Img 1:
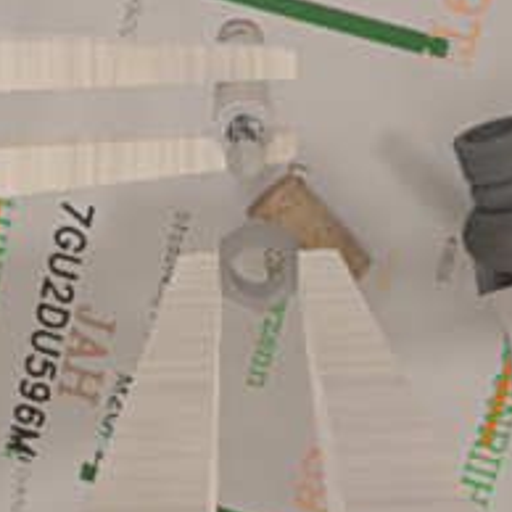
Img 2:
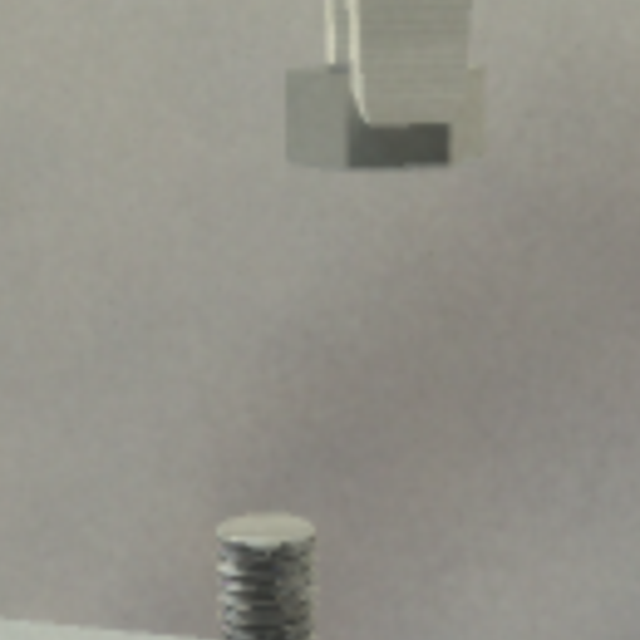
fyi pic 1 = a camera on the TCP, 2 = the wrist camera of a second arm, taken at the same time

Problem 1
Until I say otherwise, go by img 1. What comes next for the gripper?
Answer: Move the gripped hex nut 0.9 mm to the left and 7.1 mm toward the viewer. Then guide it straight on.
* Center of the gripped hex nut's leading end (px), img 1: [257, 256]
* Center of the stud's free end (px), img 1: [245, 159]
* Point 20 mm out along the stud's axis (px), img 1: [247, 203]
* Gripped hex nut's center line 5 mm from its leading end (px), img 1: [258, 271]
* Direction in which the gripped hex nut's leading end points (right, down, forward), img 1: [-0.01, -0.16, 0.99]
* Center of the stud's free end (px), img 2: [265, 526]
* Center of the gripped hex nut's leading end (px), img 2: [385, 162]
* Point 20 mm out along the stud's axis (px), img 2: [260, 178]
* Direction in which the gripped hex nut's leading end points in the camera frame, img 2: [0.02, 0.95, 0.31]
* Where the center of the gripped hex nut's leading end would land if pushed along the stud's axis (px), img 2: [384, 518]
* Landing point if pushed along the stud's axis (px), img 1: [254, 205]
